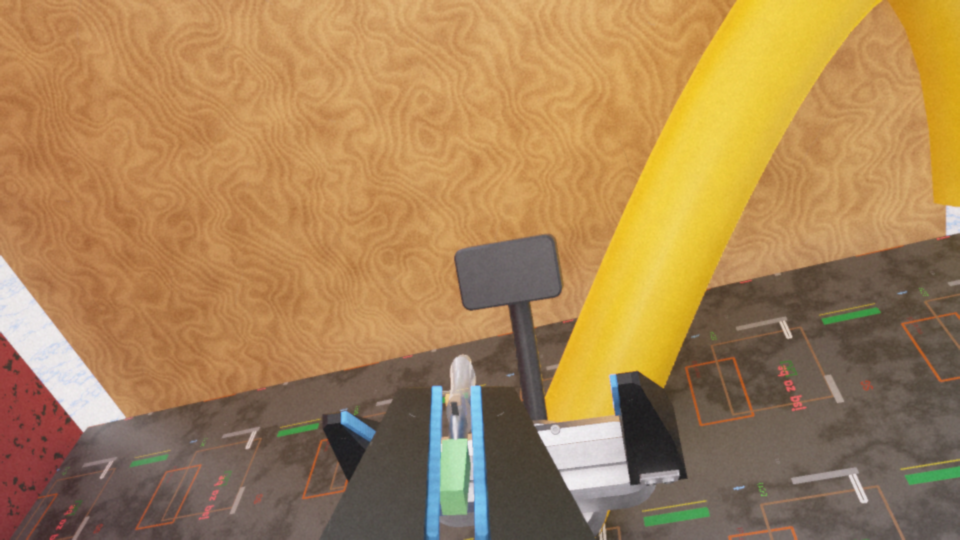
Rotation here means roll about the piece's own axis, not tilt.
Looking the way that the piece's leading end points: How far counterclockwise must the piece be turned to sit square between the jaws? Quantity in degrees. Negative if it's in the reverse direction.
-6.2
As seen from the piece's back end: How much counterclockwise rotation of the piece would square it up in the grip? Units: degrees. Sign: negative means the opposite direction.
-6.2
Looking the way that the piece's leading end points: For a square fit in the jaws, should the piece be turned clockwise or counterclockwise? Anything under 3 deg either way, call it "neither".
Clockwise
